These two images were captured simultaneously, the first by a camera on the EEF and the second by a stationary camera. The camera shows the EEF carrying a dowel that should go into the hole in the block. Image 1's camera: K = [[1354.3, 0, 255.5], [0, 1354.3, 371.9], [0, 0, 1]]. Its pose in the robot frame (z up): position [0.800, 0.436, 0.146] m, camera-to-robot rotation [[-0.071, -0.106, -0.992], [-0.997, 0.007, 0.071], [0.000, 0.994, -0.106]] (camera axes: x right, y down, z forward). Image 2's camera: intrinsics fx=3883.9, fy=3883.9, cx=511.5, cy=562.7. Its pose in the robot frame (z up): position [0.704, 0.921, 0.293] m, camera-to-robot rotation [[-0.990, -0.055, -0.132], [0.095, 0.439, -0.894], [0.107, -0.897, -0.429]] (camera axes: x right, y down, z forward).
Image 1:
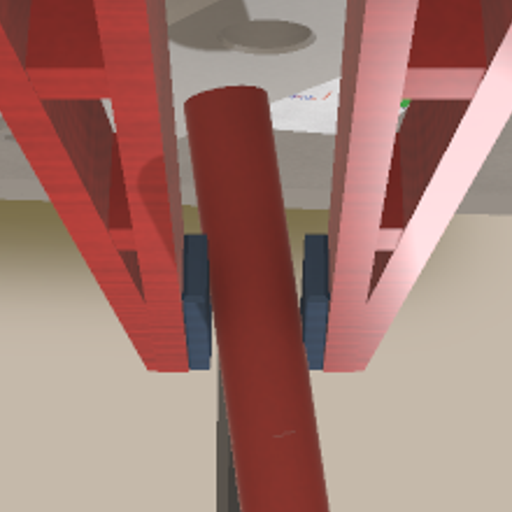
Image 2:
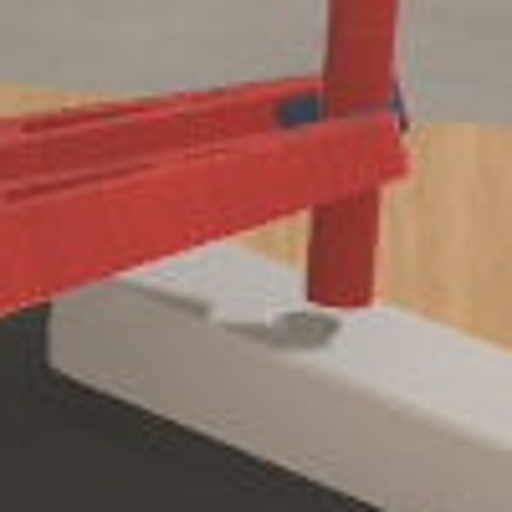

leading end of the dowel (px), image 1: (225, 100)
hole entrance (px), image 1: (266, 37)
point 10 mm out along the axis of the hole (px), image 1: (266, 132)
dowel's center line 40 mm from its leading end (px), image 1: (280, 475)
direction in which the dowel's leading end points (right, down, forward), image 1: [-0.14, -0.98, 0.11]
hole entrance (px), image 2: (303, 322)
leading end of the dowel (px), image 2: (337, 300)
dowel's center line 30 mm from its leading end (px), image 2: (357, 74)
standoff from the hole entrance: 5.3 mm
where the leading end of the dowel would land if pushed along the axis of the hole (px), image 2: (334, 337)
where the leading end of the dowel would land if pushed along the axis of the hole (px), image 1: (225, 51)
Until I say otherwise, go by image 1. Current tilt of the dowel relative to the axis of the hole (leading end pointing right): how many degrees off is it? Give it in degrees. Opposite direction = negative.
-8
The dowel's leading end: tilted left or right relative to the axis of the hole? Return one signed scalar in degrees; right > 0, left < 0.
-8
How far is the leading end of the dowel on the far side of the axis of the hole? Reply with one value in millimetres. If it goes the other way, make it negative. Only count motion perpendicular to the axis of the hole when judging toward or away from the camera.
4.3
